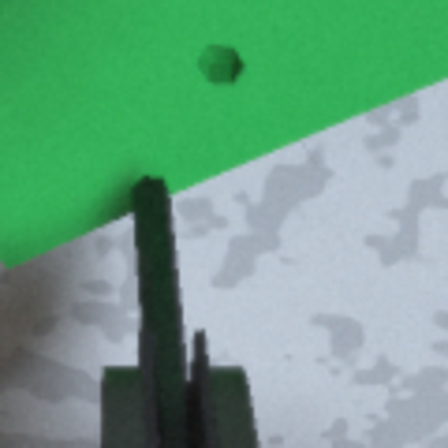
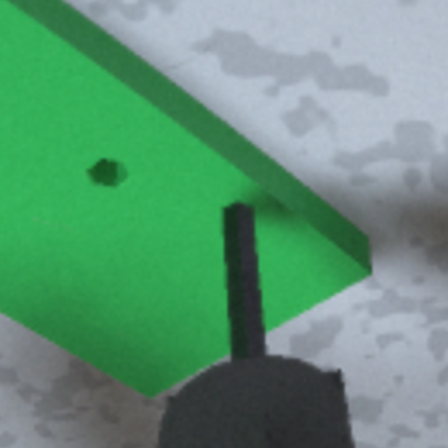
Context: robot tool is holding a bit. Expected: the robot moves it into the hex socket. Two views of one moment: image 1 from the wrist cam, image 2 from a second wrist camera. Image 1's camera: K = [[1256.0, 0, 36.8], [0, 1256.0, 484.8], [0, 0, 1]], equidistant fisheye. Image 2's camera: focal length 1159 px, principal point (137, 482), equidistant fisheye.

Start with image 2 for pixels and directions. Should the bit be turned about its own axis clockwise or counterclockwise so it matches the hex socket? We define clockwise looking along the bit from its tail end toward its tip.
Counterclockwise
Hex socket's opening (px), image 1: (219, 66)
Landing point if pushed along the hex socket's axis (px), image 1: (153, 175)
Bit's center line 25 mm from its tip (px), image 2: (248, 345)
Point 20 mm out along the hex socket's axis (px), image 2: (97, 291)
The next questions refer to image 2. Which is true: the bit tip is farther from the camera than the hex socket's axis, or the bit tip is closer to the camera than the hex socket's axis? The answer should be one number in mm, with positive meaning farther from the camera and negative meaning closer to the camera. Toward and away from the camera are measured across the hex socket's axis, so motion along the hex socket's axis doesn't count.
2.9
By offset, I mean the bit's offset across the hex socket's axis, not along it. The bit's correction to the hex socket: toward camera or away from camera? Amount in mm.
Toward camera, 2.9 mm.
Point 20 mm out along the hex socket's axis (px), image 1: (211, 152)
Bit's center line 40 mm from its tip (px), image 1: (171, 437)
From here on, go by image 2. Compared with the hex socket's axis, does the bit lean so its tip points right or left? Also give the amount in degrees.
Left, 2°
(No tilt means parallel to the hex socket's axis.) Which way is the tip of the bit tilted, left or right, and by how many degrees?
Left, 2 degrees
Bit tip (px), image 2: (237, 214)
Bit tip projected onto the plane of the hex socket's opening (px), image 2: (237, 197)
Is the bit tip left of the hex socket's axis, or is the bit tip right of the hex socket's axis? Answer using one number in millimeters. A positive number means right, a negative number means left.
16.9
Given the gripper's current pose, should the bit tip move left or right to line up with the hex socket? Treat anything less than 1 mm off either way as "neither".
Left
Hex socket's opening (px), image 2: (108, 175)
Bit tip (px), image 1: (150, 189)
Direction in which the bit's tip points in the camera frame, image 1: [0.01, -0.77, 0.64]
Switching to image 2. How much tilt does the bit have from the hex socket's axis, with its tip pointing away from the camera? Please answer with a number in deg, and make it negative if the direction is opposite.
9
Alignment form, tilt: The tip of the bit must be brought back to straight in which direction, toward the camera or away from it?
The tip must be brought back 9° toward the camera.
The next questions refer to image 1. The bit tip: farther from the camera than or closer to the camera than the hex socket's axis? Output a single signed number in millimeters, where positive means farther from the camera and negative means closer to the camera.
16.0
